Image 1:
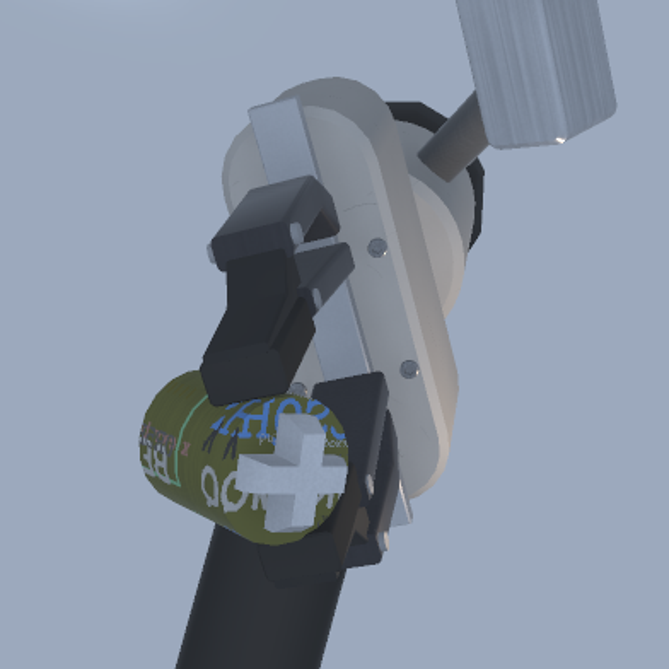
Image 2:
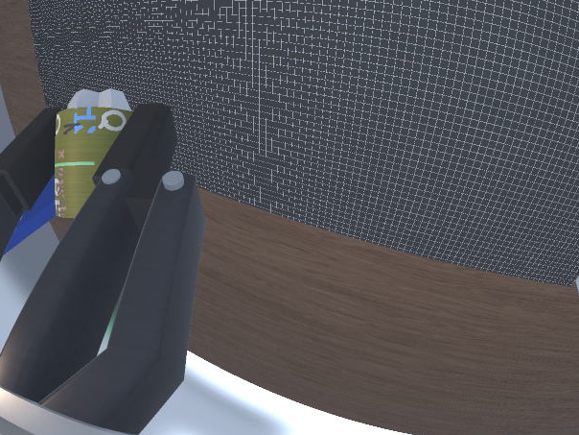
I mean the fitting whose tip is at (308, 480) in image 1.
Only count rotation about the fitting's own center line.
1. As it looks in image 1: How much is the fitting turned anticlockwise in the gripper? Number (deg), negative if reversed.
-26
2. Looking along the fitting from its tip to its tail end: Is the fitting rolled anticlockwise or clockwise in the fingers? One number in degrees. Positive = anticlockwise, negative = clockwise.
-26
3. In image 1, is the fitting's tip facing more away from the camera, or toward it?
toward
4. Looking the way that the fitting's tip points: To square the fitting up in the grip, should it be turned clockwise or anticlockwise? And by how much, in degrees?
clockwise, 26°
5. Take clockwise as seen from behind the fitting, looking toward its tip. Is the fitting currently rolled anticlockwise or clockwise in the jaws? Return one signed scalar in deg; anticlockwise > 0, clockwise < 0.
26
